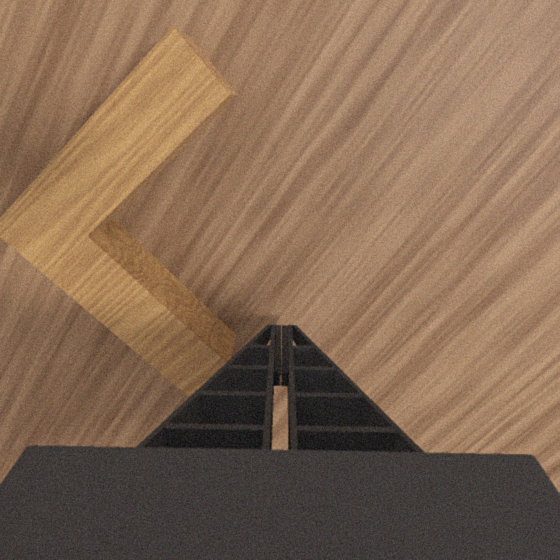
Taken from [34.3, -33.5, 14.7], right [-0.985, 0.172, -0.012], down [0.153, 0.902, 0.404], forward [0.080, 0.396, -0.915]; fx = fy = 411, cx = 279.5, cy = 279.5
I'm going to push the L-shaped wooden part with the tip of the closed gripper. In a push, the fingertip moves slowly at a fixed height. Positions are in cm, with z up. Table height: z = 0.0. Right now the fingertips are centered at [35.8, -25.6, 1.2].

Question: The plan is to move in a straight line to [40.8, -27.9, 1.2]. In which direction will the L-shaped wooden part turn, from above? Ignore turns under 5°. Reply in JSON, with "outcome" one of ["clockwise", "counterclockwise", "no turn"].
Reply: {"outcome": "clockwise"}
